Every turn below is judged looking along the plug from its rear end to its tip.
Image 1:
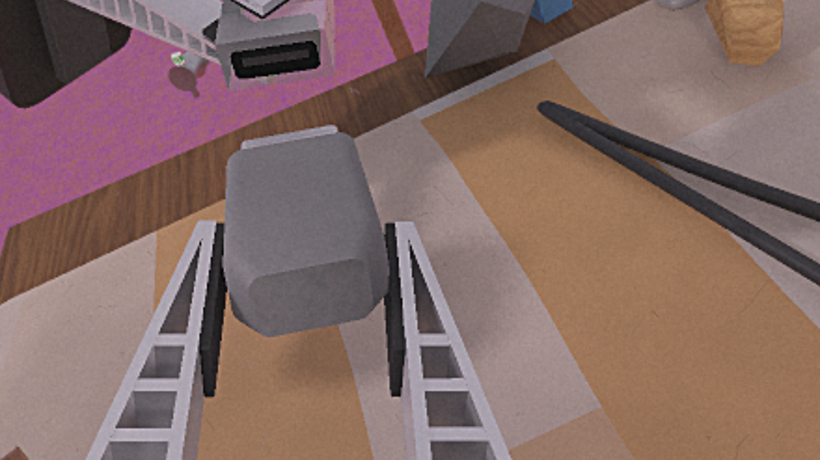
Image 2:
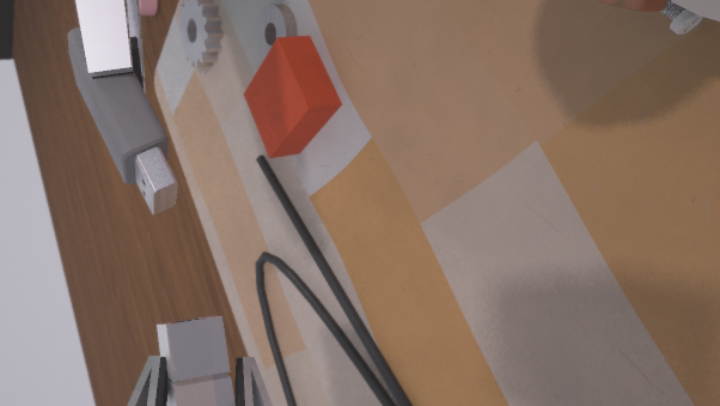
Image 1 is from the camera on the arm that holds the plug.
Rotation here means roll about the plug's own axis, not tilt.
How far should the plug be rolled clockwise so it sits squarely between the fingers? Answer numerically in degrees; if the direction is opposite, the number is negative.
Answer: 9.3
